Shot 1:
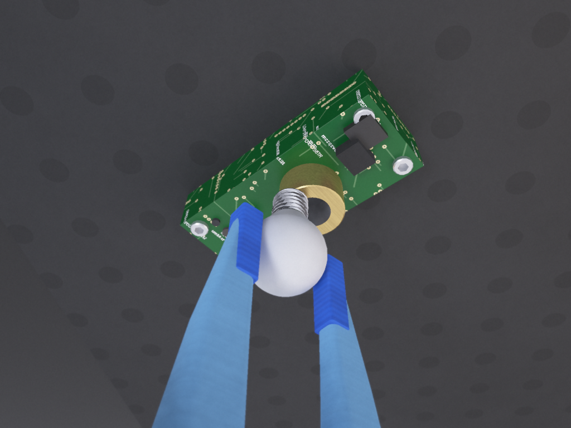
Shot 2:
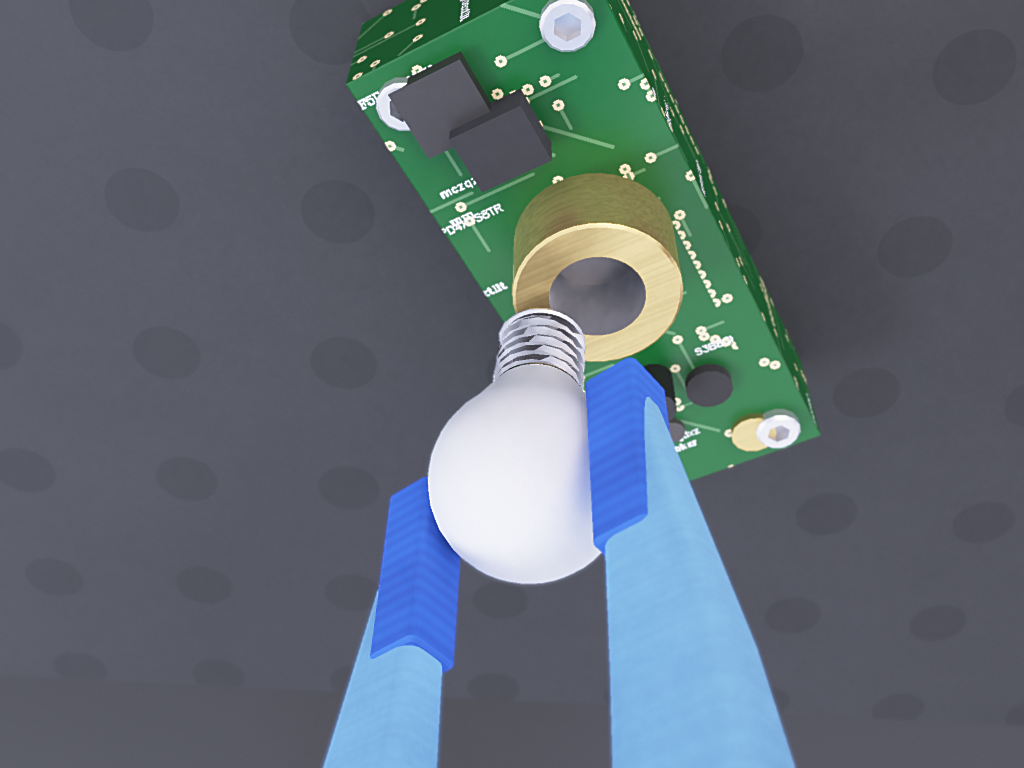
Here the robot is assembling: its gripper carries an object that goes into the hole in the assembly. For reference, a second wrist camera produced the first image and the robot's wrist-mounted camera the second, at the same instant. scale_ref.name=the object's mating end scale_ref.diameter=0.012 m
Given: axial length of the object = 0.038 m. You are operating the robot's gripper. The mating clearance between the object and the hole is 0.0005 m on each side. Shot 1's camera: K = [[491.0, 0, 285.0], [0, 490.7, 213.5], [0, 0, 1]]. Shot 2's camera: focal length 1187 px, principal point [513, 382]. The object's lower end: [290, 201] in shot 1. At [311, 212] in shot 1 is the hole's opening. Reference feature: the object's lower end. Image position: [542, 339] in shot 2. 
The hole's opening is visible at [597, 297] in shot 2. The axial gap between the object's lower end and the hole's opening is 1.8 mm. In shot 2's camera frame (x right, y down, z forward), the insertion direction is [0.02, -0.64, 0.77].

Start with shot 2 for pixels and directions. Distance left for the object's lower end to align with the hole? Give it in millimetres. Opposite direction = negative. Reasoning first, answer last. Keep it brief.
Leading end at [542, 339], hole at [597, 297]
Gap along the axis ≈ 1.8 mm
Pushed straight in, it lands at [542, 331]
Its miss has a component of 56.1 px left
Scale that way ≈ 7.4 px/mm
Offset = 56.1 / 7.4 = 7.6 mm
Answer: -7.6
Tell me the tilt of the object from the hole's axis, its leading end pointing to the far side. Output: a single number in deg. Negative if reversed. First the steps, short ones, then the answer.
Leading end at [542, 339]
30 mm back along its center line: [526, 503]
If it were straight, that would be at [543, 497]
The difference has a component of 6.3 px to the far side
At about 6.04 px/mm, that's 6.3 / 6.04 = 1.0 mm
Its back end leans asin(1.0 / 30) = 2° that way, so its leading end points to the near side
Answer: -2
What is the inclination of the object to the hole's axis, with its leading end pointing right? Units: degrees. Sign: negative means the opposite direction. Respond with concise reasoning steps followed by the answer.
Leading end at [542, 339]
30 mm back along its center line: [526, 503]
If it were straight, that would be at [543, 497]
The difference has a component of 17.3 px left
At about 8.57 px/mm, that's 17.3 / 8.57 = 2.0 mm
Its back end leans asin(2.0 / 30) = 4° that way, so its leading end points right
Answer: 4
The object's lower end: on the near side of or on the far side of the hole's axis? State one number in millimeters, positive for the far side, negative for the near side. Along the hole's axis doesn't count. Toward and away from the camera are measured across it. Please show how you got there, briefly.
Shot 2: leading end at [542, 339], hole at [597, 297]
Shot 1: leading end at [290, 201], hole at [311, 212]
Let g be the gap along the axis, d the offset away from shot 2's camera, and s the offset to the right in shot 2
s ≈ -7.6 mm
In shot 2 it looks 5.2 mm out along the axis: 0.59 g + 0.81 d + 0.03 s = 5.2
In shot 1 it looks -6.8 mm across the axis (right is positive): -0.98 d + 0.2 s = -6.8
Solving: g = 1.8 mm, d = 5.4 mm
Answer: 5.4
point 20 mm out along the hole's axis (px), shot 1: [313, 253]
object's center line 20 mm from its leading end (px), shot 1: [287, 240]
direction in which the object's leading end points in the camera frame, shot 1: [0.07, -0.60, 0.80]
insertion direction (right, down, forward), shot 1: [0.02, -0.64, 0.77]
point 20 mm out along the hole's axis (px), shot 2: [604, 394]
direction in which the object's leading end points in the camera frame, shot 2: [0.08, -0.67, 0.74]
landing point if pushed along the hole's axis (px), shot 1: [290, 198]
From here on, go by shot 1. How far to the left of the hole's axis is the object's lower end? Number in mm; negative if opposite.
7.0
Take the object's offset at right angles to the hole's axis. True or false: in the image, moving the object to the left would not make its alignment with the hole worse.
False
